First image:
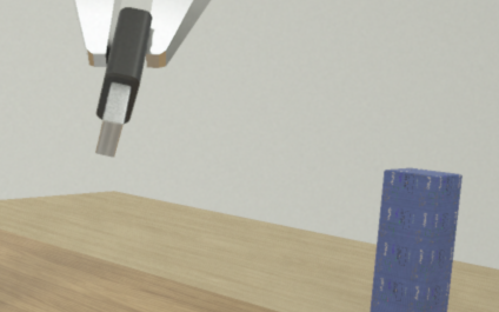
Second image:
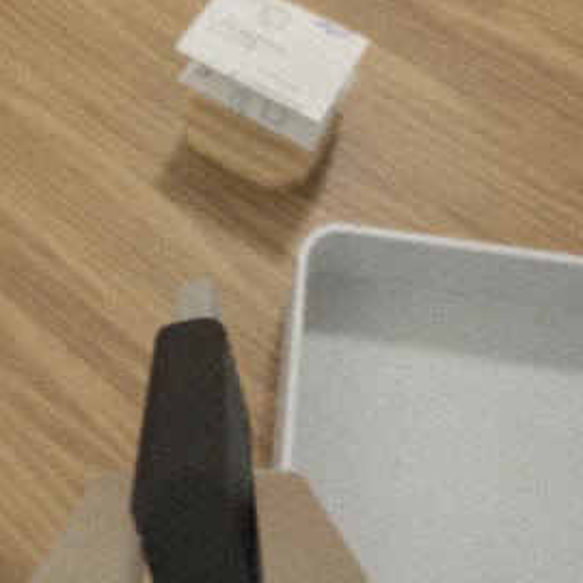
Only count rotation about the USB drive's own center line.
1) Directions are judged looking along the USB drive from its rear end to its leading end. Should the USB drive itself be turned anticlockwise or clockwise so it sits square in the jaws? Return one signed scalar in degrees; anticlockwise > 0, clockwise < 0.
-14
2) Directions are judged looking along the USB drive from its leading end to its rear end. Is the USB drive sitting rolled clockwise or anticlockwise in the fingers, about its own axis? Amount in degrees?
14° clockwise
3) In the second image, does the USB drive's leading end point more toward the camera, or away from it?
Away
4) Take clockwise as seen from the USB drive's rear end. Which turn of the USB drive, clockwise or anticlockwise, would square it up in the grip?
Clockwise
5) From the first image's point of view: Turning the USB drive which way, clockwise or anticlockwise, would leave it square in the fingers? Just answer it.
Anticlockwise
